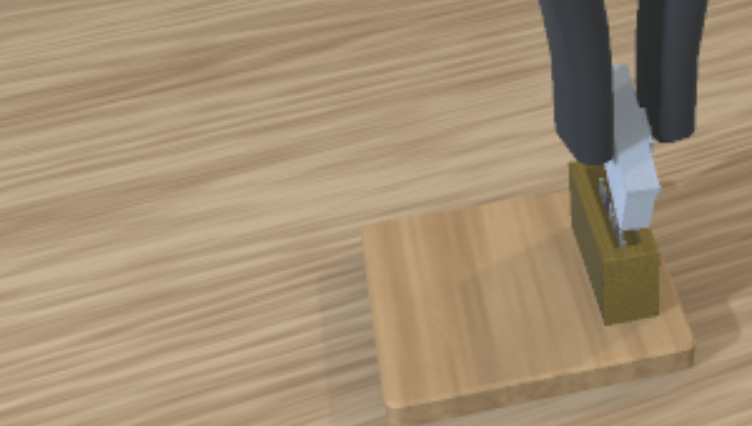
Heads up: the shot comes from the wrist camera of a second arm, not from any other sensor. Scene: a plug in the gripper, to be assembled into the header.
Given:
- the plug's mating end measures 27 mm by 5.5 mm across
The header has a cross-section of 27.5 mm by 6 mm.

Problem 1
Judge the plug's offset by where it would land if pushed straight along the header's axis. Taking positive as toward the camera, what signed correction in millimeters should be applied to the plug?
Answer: -17 mm
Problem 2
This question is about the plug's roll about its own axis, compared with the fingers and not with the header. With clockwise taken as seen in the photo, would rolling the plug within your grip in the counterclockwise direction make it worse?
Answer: No
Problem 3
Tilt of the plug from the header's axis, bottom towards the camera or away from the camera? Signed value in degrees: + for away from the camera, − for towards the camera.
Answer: +15
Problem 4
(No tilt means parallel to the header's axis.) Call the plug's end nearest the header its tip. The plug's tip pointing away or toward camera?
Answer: away
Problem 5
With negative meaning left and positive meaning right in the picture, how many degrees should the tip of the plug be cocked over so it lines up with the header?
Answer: 6°
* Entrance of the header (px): (612,204)
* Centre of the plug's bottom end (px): (620,171)
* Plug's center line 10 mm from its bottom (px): (625,139)
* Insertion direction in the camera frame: [-0.03, 0.72, 0.70]
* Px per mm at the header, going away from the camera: 3.0
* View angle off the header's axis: 49 degrees
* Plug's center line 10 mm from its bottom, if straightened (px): (619,129)
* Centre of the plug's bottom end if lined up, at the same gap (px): (610,118)
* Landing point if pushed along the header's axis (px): (620,257)
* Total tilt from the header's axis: 16 degrees
